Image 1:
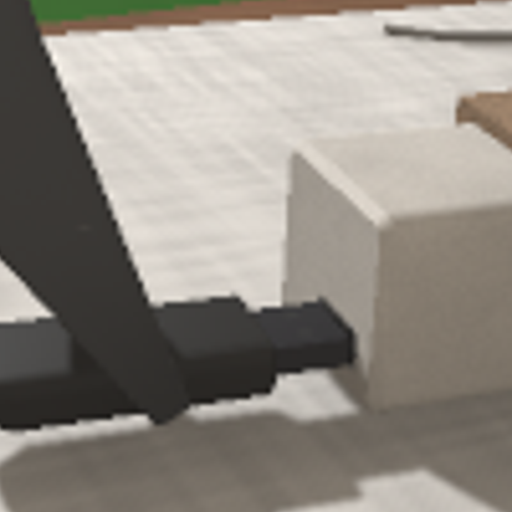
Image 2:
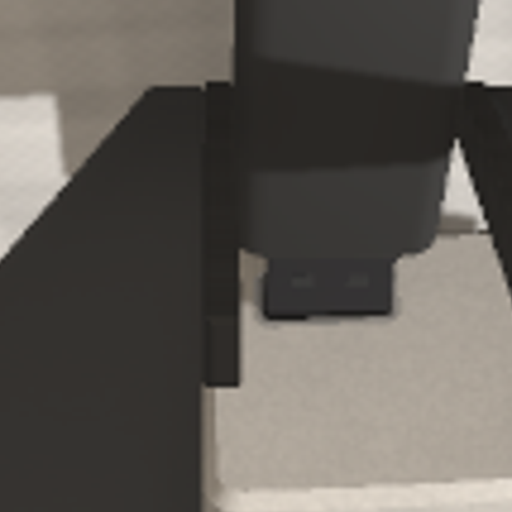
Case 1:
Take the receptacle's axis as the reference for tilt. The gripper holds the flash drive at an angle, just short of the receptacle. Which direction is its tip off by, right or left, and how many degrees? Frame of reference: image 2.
Left, 2 degrees
